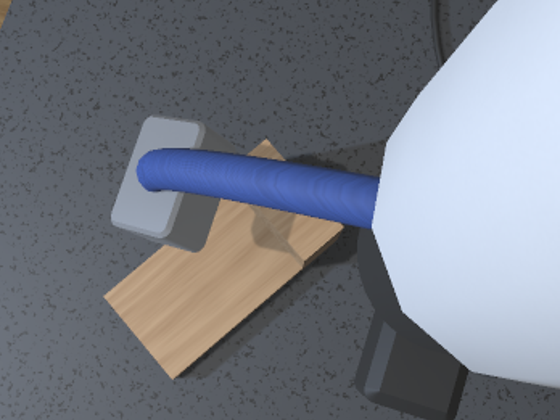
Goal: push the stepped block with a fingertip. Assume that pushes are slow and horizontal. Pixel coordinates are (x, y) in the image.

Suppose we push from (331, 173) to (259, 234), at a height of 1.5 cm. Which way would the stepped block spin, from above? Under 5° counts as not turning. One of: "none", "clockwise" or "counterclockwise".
none
